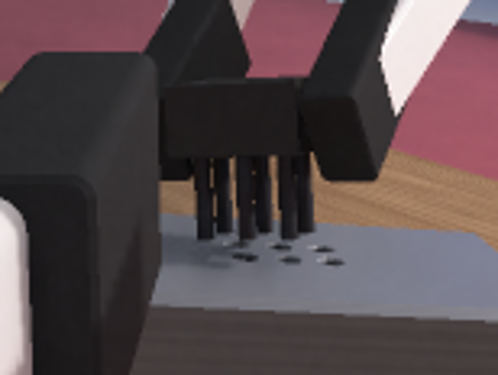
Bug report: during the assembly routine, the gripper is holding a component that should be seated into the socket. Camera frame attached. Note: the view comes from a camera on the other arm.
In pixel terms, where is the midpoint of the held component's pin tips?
(256, 235)

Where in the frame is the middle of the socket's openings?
(283, 252)

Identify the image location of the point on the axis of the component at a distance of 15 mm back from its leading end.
(251, 152)

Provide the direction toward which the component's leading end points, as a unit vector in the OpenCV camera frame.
[0.06, 1.00, 0.02]

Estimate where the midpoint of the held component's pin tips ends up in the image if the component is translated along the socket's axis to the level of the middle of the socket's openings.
(254, 255)

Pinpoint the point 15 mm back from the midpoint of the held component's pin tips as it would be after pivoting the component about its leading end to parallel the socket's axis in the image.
(266, 154)

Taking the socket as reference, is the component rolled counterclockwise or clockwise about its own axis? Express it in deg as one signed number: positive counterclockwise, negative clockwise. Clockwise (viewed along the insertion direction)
-35

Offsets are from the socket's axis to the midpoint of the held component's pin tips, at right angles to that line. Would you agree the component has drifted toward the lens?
Yes

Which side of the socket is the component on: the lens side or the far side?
the lens side

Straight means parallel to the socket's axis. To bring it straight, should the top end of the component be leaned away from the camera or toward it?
Lean it 7 degrees toward the camera.

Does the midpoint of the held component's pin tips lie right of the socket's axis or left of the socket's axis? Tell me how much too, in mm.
5 mm left

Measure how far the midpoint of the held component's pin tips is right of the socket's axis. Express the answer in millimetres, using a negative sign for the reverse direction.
-5
